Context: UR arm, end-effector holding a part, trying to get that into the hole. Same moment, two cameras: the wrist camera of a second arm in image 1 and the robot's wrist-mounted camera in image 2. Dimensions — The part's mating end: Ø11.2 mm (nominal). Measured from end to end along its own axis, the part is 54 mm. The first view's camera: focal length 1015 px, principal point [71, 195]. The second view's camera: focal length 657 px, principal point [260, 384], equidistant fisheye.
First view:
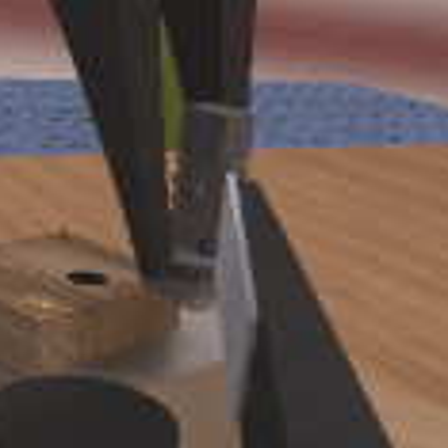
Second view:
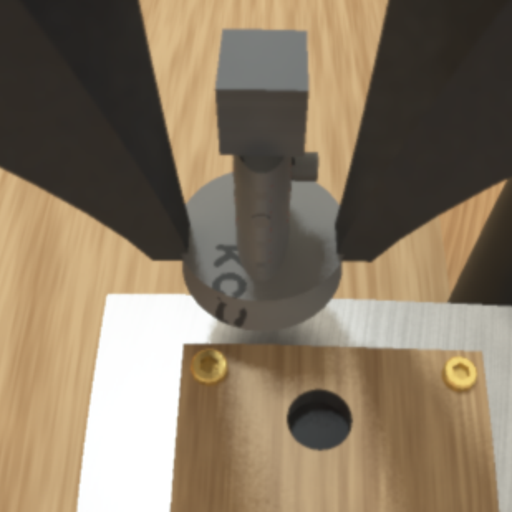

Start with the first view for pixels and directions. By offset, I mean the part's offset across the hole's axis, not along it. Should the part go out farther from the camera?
Yes
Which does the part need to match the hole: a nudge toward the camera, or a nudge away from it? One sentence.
It needs a nudge away from the camera.
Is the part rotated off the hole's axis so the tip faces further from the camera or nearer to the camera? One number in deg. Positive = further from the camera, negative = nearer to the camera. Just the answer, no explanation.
0.2
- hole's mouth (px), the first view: [86, 278]
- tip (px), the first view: [192, 303]
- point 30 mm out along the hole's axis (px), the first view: [97, 176]
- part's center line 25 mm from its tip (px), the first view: [204, 216]
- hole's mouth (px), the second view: [319, 419]
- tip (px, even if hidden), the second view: [262, 279]
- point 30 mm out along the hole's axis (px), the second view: [337, 338]
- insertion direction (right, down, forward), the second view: [0.00, 0.41, 0.91]
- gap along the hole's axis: 0.2 mm
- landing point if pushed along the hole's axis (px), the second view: [262, 280]
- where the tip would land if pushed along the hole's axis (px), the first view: [192, 304]
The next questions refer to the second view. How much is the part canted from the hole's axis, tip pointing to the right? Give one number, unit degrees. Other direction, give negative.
0.0
